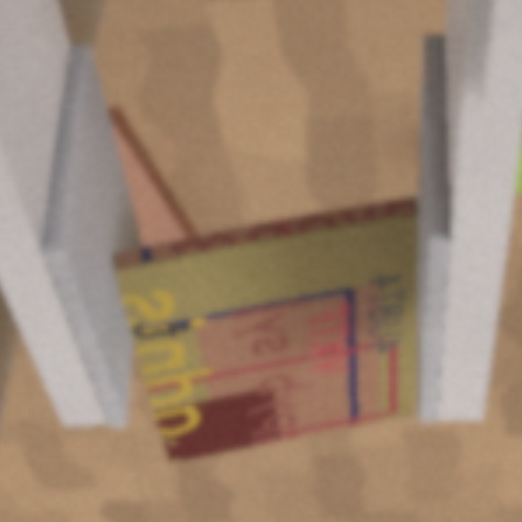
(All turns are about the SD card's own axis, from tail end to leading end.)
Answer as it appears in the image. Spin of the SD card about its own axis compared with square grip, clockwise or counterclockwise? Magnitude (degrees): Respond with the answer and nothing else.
counterclockwise, 12°
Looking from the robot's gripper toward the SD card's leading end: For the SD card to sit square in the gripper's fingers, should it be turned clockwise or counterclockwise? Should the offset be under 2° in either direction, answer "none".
clockwise
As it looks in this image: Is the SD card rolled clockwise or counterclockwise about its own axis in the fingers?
counterclockwise
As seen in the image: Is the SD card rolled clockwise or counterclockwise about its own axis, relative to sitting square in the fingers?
counterclockwise
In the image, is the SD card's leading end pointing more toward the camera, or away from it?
away
